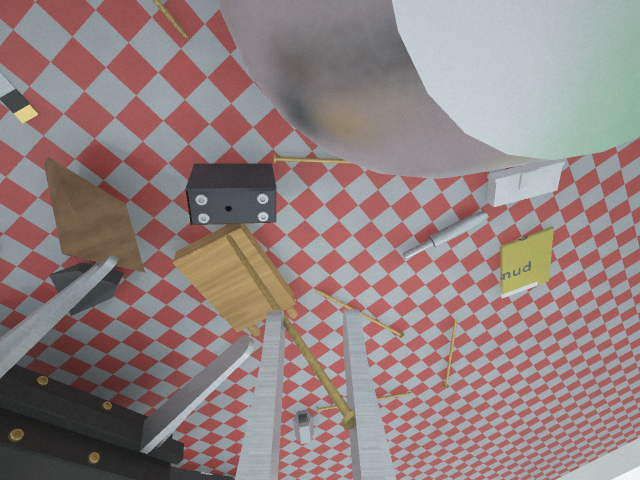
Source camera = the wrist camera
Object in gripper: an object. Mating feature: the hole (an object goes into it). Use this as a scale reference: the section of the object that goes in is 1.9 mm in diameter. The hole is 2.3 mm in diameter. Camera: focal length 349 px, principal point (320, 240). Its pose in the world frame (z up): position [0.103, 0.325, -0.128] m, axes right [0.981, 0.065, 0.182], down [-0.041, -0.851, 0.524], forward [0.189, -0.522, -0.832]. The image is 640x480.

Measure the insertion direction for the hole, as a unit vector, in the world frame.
[0.00, 0.00, -1.00]
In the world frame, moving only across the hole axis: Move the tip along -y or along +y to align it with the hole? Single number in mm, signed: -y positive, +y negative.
-0.1
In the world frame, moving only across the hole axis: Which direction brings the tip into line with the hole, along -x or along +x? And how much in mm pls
0.1 mm -x
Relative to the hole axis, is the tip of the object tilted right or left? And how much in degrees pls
19° left
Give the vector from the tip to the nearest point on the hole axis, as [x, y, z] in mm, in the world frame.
[-0.1, 0.1, 0.0]
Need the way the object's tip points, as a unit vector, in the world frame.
[-0.33, -0.02, -0.94]
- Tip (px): (226, 234)
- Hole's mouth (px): (228, 209)
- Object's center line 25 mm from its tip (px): (252, 272)
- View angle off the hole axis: 27°
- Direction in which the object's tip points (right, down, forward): [-0.50, -0.47, 0.73]
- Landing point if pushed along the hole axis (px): (228, 209)
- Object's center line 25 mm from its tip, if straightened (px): (223, 278)
